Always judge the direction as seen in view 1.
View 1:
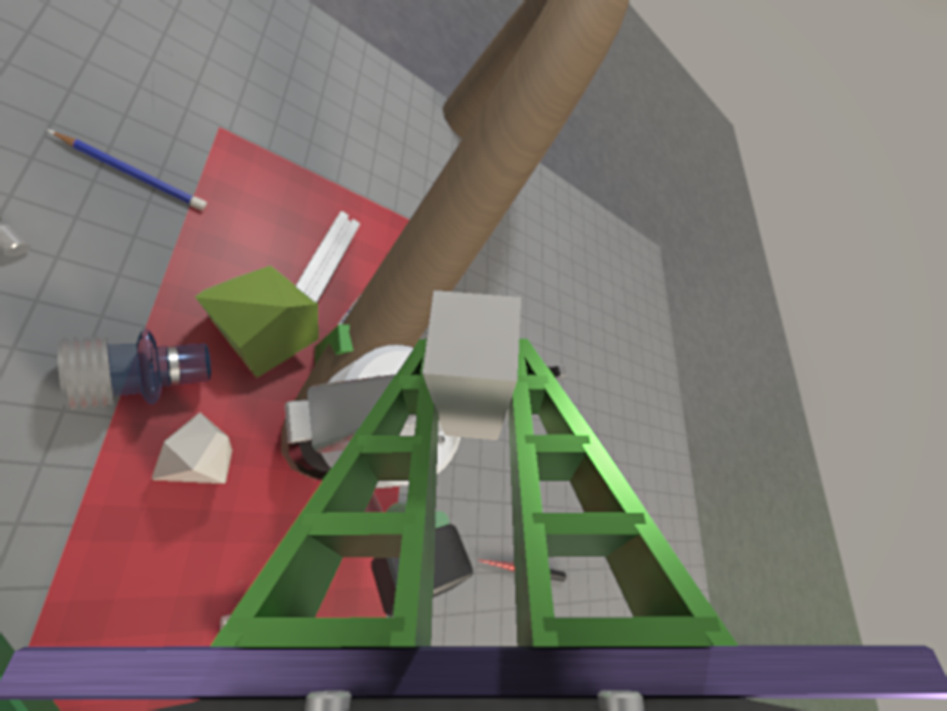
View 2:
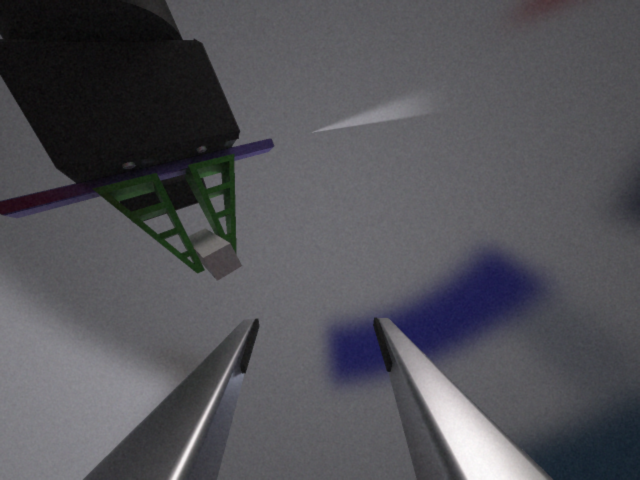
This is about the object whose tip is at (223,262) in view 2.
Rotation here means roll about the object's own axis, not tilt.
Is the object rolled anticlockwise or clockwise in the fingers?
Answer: clockwise

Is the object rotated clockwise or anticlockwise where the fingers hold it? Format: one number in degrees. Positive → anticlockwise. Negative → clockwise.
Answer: -5
